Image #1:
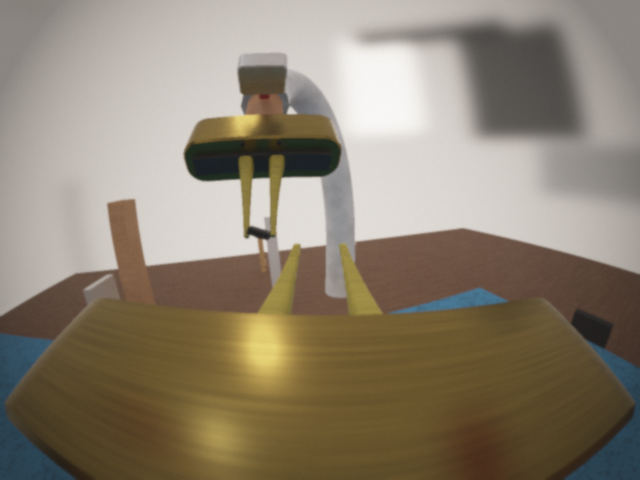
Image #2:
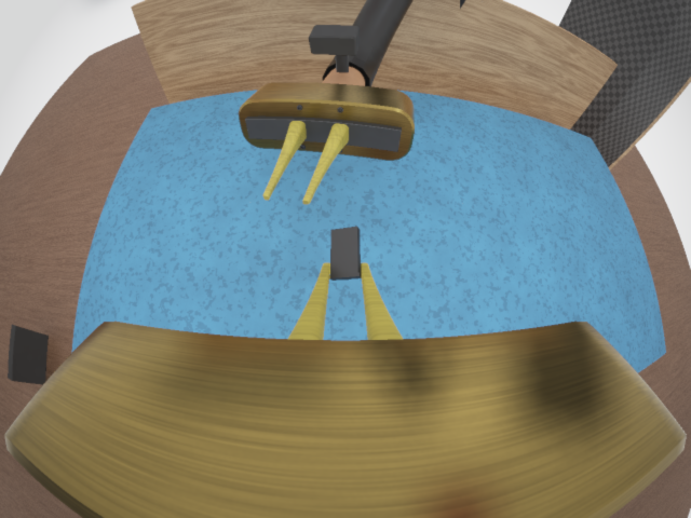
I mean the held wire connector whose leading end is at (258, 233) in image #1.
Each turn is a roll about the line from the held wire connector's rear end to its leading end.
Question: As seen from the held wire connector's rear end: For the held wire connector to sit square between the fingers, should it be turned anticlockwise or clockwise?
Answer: Clockwise

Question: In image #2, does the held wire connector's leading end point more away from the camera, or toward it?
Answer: Away

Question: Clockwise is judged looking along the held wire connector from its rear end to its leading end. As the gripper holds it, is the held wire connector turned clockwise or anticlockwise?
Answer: Anticlockwise

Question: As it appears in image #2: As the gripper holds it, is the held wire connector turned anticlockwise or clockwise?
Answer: Anticlockwise

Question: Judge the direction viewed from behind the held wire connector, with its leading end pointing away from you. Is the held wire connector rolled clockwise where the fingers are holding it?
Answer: No
